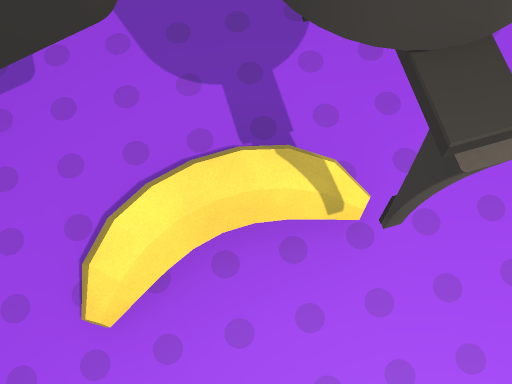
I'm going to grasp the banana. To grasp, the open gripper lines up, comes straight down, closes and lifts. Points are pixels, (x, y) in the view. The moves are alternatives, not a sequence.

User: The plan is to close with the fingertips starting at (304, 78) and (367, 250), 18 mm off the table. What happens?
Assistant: It slips out of the fingers as they lift.

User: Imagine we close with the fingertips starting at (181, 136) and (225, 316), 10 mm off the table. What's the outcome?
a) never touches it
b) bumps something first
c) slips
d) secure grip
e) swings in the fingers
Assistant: d
